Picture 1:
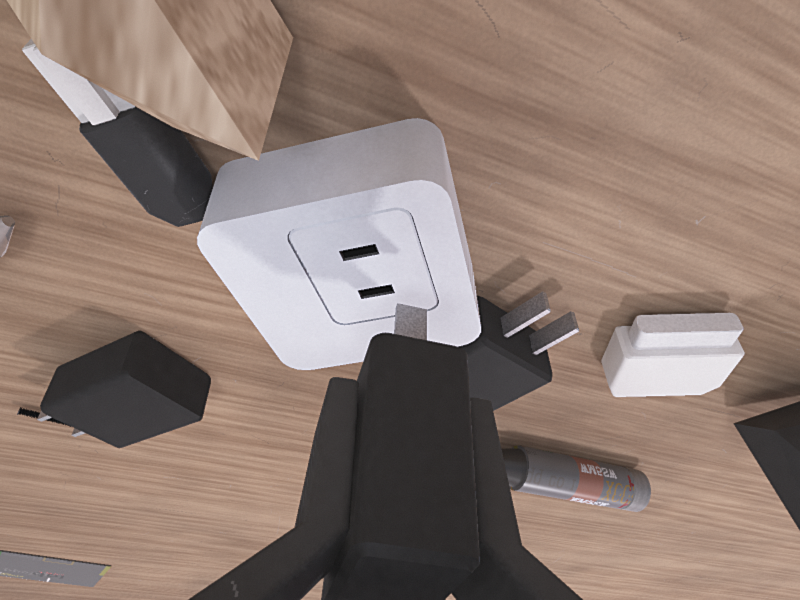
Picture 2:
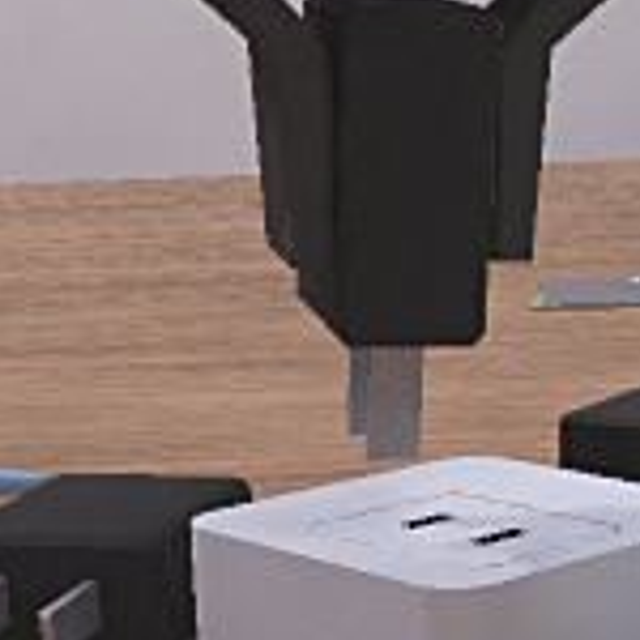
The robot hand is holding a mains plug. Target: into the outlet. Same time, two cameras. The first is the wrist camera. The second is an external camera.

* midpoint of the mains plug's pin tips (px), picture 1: (403, 327)
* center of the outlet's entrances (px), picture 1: (368, 272)
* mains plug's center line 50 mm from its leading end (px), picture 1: (392, 573)
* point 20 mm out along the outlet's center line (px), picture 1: (365, 348)
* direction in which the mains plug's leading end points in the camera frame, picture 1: [0.04, -0.71, 0.71]
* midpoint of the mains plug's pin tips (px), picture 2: (381, 447)
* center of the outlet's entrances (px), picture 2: (462, 528)
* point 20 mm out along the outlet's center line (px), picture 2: (457, 366)
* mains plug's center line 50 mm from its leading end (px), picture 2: (397, 28)
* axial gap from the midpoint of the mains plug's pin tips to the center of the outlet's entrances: 10.0 mm
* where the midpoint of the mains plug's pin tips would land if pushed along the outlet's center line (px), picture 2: (384, 527)
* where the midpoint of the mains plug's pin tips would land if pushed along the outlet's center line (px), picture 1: (402, 292)
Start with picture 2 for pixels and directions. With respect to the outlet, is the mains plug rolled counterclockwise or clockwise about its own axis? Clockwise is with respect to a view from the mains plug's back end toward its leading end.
clockwise
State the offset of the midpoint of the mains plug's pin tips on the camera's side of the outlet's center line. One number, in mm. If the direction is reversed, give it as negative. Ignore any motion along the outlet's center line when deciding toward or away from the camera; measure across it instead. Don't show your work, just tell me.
-2.4
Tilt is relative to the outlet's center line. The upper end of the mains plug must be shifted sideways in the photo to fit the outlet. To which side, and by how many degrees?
Left, 5°
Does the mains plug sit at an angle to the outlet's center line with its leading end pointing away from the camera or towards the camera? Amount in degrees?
away, 2°
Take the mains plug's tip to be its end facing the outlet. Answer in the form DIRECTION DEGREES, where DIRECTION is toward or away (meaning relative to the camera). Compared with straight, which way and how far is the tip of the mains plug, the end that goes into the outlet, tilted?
away 2
